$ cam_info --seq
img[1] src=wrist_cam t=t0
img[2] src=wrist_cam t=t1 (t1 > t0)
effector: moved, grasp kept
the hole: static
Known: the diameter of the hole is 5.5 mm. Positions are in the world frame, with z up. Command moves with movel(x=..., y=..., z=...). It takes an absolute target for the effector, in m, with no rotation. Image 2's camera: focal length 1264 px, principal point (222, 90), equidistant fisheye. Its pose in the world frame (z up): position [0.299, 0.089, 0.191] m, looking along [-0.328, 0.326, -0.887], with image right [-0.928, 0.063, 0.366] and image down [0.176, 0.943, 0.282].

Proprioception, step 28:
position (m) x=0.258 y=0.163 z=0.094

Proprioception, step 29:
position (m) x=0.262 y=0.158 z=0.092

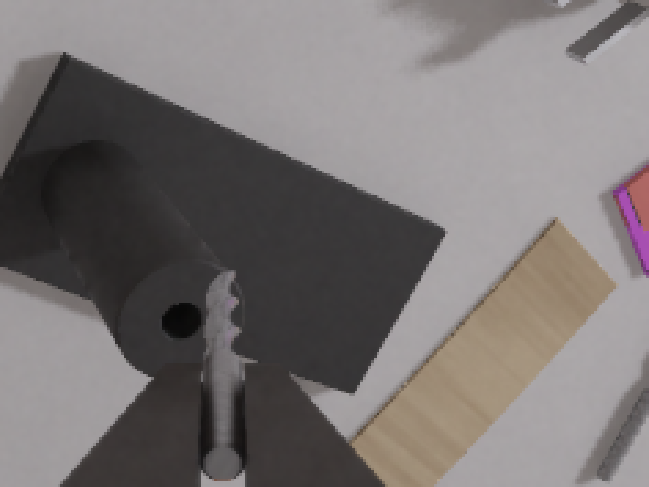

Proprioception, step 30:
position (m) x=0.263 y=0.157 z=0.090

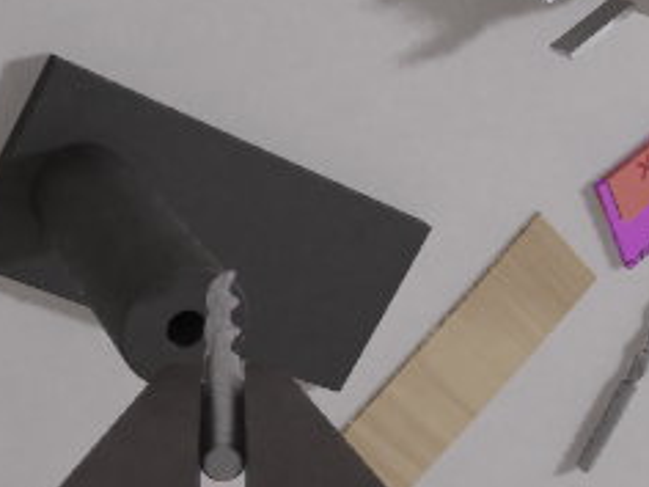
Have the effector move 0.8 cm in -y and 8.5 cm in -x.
movel(x=0.178, y=0.149, z=0.090)
